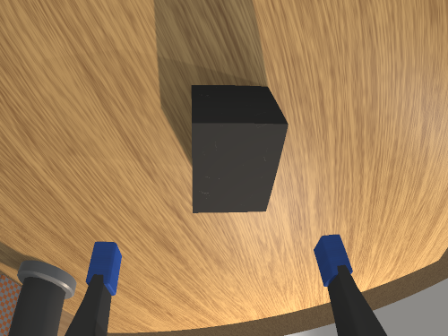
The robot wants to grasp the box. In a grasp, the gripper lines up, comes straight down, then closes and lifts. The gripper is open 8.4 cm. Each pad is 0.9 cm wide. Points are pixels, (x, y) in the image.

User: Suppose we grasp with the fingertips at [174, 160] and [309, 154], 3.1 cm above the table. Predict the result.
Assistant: It's held firmly, and lifts cleanly.
